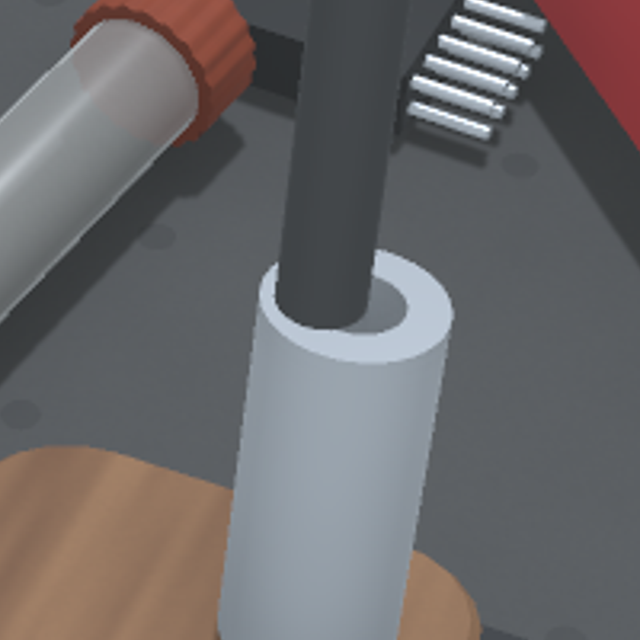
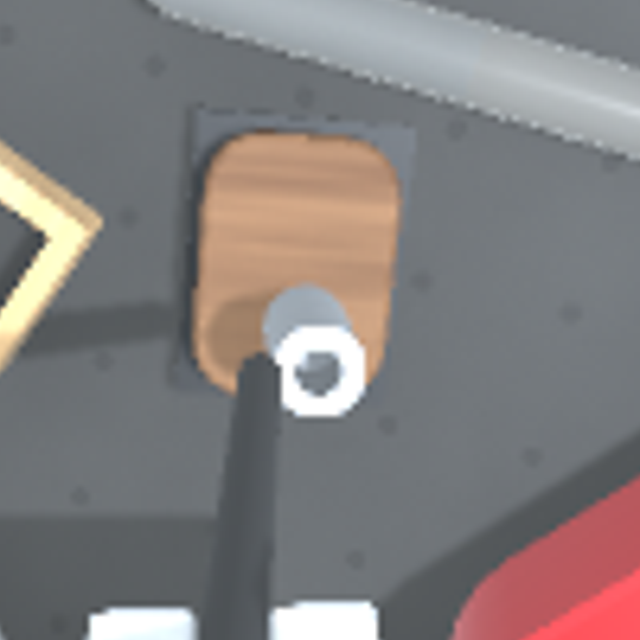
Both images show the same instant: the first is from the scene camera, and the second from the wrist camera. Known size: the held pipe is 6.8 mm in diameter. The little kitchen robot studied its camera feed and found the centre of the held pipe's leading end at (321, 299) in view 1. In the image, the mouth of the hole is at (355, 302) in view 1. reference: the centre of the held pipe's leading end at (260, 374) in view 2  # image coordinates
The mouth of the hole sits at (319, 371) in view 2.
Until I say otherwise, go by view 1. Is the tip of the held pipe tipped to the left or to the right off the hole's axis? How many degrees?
1 deg right
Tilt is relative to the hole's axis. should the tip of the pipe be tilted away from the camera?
no
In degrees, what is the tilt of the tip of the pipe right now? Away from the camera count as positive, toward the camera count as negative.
+4°
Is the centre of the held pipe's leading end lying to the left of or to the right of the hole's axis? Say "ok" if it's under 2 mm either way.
left
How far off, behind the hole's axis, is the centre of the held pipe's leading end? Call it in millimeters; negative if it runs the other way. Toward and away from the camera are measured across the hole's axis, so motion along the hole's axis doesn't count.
-9.2
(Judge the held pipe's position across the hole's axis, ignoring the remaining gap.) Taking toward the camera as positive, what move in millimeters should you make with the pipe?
-9.2 mm
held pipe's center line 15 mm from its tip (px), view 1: (342, 135)
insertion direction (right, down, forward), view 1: [-0.06, 0.82, 0.56]
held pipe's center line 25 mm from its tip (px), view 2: (256, 417)
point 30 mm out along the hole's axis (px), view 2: (334, 422)
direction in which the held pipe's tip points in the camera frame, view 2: [0.05, -0.34, 0.94]
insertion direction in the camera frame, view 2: [-0.01, -0.34, 0.94]
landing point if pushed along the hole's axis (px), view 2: (258, 364)
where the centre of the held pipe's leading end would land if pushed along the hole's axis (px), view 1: (310, 371)
